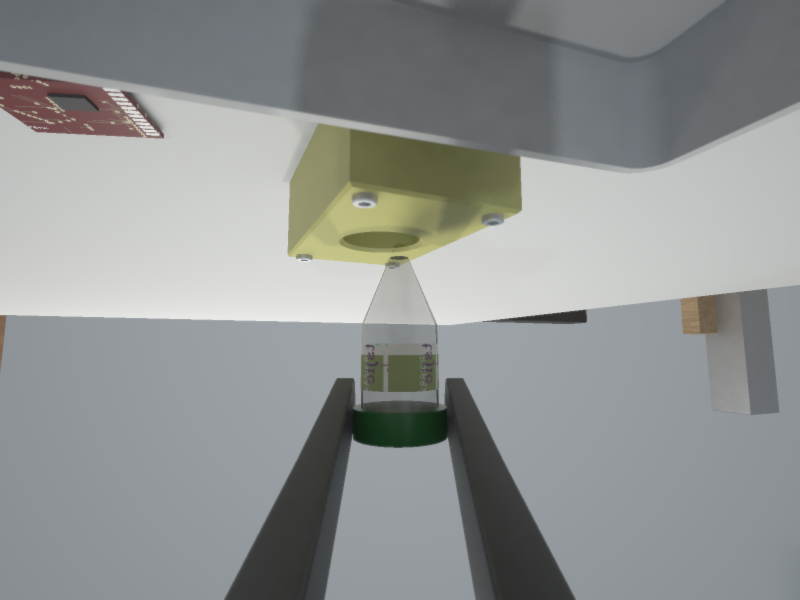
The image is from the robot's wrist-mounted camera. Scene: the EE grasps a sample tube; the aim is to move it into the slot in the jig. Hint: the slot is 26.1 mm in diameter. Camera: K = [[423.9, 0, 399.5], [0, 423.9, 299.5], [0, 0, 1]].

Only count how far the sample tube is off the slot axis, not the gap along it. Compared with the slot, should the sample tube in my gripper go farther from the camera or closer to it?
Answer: It should go farther from the camera.
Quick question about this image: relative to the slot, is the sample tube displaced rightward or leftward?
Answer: It's displaced rightward.
